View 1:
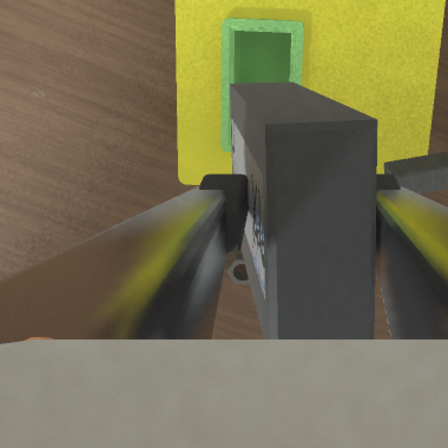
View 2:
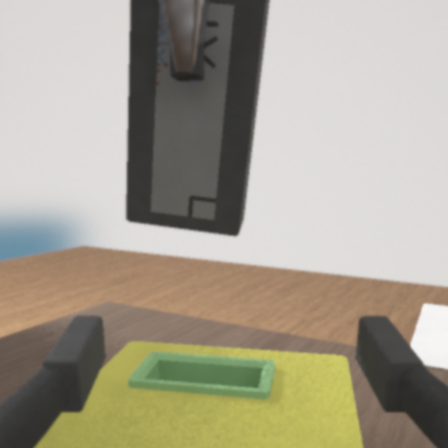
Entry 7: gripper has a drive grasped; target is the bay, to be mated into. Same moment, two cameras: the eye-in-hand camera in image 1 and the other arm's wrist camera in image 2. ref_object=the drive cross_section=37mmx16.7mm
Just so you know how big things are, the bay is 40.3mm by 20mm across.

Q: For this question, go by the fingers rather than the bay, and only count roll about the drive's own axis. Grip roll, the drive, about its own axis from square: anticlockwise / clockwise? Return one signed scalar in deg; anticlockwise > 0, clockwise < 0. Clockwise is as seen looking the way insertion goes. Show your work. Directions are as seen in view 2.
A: Across its leading end, its midline runs from [136, 216] to [237, 229]
Square in the fingers, that would run from [136, 215] to [237, 230]
So it's rolled about 1° anticlockwise
Answer: 1
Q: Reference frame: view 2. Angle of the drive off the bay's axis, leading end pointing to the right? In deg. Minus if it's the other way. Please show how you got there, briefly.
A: Leading end at [186, 222]
30 mm back along its center line: [193, 131]
If it were straight, that would be at [186, 129]
The difference has a component of 7.3 px to the right
At about 3.16 px/mm, that's 7.3 / 3.16 = 2.3 mm
Its back end leans asin(2.3 / 30) = 4° that way, so its leading end points to the left
Answer: -4
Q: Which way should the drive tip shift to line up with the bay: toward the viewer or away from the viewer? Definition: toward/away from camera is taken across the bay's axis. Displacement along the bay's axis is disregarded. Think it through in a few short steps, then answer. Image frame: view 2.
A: View 2: leading end at [186, 222], bay at [204, 369]
View 1: leading end at [262, 150], bay at [261, 88]
Let g be the gap along the axis, d the offset away from view 2's camera, and s the offset to the right in view 2
s ≈ -6.2 mm
In view 2 it looks 48.2 mm out along the axis: 0.92 g + 0.39 d + 0.01 s = 48.2
In view 1 it looks 4.7 mm across the axis (right is positive): -0.9 d - 0.44 s = 4.7
Solving: g = 53.4 mm, d = -2.2 mm
Answer: away
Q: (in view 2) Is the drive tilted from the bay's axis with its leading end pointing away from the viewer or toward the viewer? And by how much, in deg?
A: away, 12°
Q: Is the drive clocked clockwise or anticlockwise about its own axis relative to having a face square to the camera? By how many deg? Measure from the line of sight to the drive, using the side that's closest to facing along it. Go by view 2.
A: clockwise, 10°
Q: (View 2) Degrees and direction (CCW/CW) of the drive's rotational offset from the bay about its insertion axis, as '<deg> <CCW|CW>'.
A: 2 CCW
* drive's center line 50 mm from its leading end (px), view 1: [298, 206]
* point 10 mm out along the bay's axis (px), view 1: [259, 94]
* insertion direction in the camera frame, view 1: [0.00, -0.28, 0.96]
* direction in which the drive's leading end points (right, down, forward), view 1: [-0.19, -0.17, 0.97]
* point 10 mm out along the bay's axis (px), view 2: [204, 343]
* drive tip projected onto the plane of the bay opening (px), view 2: [187, 372]
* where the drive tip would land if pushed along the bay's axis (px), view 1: [270, 104]
